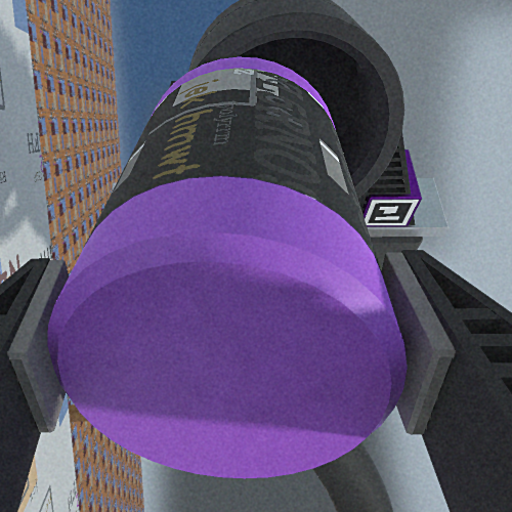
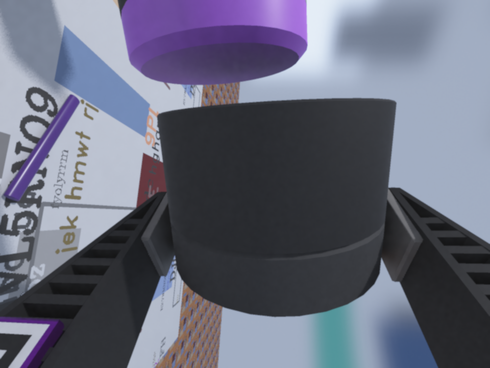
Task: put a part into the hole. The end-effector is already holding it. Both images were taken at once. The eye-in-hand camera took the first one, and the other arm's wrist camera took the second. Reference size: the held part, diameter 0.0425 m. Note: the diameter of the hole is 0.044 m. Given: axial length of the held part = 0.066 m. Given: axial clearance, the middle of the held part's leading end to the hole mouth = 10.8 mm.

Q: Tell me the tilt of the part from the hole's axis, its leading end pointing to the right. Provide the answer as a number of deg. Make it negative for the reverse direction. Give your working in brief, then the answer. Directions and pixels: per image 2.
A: Leading end at (221, 69)
10 mm back along its center line: (217, 25)
If it were straight, that would be at (218, 25)
The difference has a component of 1.9 px to the left
At about 4.07 px/mm, that's 1.9 / 4.07 = 0.5 mm
Its tail end leans asin(0.5 / 10) = 3° that way, so its leading end points to the right
Answer: 3

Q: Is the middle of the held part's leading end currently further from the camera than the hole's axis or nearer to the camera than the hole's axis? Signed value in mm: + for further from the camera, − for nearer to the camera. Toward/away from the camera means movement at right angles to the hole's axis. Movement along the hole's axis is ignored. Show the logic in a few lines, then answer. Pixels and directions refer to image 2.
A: Image 2: leading end at (221, 69), hole at (270, 111)
Image 1: leading end at (238, 149), hole at (287, 133)
Let g be the gap along the axis, d the offset away from image 2's camera, and s the offset to the right in image 2
s ≈ -11.9 mm
In image 2 it looks 10.7 mm out along the axis: 1.0 g - 0.05 d - 0.01 s = 10.7
In image 1 it looks 0.7 mm out along the axis: 0.4 g - 0.9 d + 0.15 s = 0.7
Solving: g = 10.7 mm, d = 2.0 mm
Answer: 2.0
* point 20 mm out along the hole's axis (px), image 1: (295, 170)
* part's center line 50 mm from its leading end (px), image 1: (225, 295)
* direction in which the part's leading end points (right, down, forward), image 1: [0.13, -0.57, 0.81]
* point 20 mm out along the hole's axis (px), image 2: (268, 23)
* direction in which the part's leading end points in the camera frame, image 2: [0.09, 0.97, 0.23]
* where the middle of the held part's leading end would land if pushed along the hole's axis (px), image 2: (224, 114)
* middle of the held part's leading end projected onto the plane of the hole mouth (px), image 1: (238, 131)

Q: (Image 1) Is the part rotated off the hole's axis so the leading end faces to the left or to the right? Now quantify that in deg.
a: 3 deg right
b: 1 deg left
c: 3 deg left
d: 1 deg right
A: a

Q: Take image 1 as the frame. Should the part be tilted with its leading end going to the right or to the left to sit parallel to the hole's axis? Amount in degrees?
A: left, 3 deg
